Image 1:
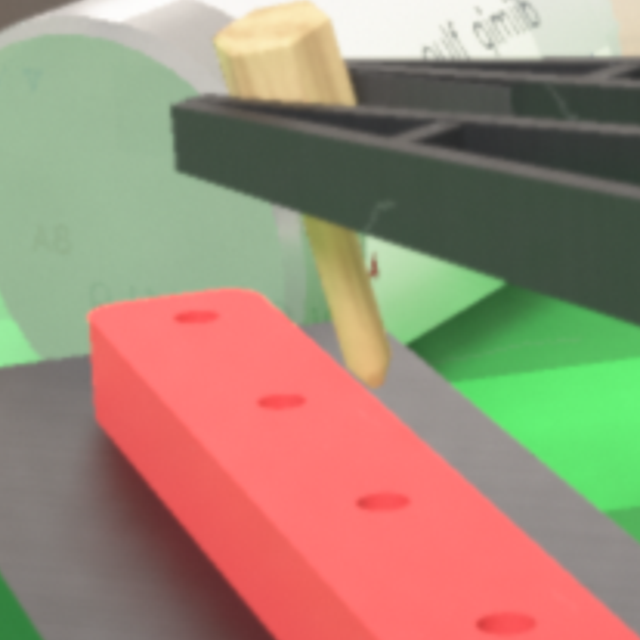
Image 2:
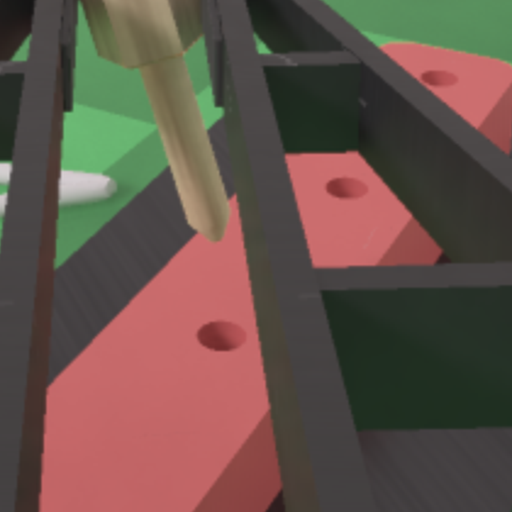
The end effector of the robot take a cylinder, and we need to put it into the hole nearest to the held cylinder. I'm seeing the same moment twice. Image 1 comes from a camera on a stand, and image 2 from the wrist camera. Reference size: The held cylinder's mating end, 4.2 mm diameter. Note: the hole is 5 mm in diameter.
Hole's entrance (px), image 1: x=383, y=502
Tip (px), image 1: x=376, y=384
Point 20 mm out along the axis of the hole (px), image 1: x=374, y=289
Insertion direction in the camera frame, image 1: [0.06, 0.93, 0.36]
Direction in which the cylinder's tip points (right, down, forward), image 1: [0.28, 0.83, 0.48]
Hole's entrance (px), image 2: x=221, y=335
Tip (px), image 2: x=216, y=238
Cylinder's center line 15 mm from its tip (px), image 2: x=173, y=100
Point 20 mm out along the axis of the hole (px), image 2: x=221, y=158
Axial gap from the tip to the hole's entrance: 11.4 mm
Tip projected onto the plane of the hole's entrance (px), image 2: x=217, y=337
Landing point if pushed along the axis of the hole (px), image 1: x=381, y=503
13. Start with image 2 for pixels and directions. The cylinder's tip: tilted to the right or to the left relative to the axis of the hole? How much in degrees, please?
Right, 15°
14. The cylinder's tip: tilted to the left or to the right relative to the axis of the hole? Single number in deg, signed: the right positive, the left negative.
15
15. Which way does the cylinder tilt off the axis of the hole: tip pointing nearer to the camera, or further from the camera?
Nearer
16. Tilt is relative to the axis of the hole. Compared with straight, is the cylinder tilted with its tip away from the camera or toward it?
It's tilted with its tip toward the camera.
